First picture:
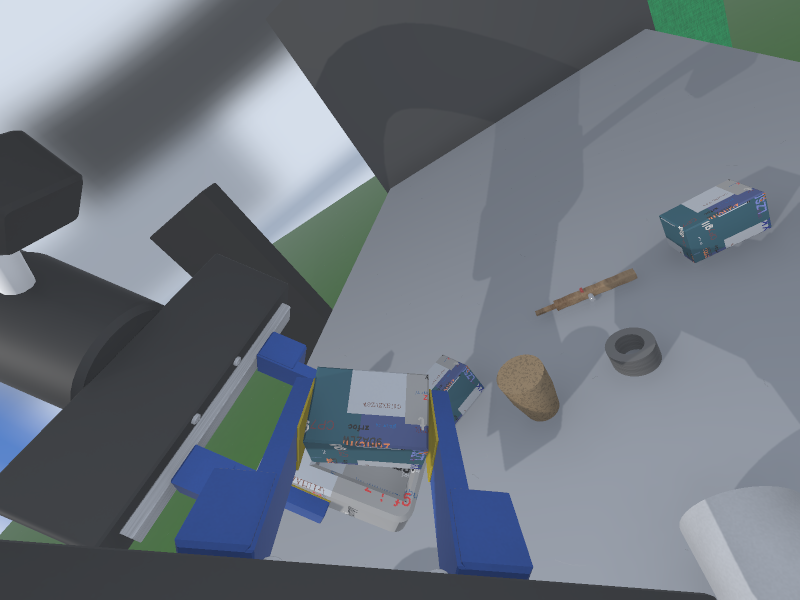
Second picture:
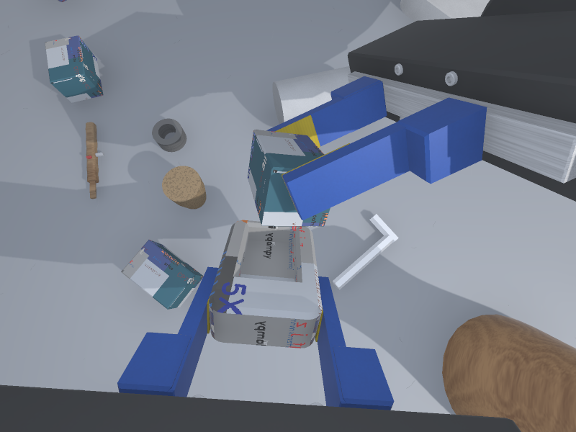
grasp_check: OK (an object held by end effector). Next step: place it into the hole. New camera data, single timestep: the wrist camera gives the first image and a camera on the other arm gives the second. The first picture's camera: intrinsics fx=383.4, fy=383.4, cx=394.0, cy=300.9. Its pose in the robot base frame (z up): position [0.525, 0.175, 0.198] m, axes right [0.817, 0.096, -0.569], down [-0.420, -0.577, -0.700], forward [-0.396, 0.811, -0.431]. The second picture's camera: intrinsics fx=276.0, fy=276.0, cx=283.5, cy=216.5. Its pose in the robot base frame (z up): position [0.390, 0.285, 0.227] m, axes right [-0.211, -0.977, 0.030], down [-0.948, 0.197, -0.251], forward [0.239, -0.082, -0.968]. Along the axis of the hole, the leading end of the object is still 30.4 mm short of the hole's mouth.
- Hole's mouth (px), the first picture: [369, 449]
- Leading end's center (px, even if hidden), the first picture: [370, 430]
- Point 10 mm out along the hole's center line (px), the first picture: [370, 441]
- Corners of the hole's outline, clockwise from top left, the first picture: [340, 407], [421, 436], [404, 496], [315, 462]
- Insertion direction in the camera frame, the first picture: [-0.10, 0.65, 0.75]
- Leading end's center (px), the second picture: [282, 200]
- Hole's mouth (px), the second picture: [270, 248]
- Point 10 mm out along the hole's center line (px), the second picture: [272, 233]
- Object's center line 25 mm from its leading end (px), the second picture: [292, 152]
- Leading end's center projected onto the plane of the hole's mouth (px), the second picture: [276, 249]
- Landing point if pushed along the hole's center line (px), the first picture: [366, 455]
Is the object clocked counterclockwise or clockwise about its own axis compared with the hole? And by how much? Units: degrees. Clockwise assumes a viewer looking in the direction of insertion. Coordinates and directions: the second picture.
Counterclockwise, 15.0°
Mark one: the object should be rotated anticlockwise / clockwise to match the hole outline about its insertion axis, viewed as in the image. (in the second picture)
clockwise
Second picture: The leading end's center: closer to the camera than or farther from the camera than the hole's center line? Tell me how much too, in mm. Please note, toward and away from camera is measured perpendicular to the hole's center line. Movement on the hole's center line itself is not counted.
Closer, 0.2 mm
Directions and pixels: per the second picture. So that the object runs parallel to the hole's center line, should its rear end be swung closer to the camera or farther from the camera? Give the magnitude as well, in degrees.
Farther, 1.4°
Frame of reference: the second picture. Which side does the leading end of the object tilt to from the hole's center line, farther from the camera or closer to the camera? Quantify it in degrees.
Farther, 1.4°
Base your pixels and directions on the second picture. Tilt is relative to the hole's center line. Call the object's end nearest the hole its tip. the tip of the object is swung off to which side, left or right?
left
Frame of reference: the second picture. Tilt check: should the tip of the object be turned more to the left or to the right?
right
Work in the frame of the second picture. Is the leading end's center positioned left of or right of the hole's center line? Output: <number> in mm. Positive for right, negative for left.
3.3
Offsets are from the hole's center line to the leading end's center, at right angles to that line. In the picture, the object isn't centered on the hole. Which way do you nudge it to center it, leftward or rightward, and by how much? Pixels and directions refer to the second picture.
Leftward, 3.3 mm
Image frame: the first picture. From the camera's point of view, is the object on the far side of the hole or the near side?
The near side
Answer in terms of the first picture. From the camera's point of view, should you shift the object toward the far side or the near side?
The far side
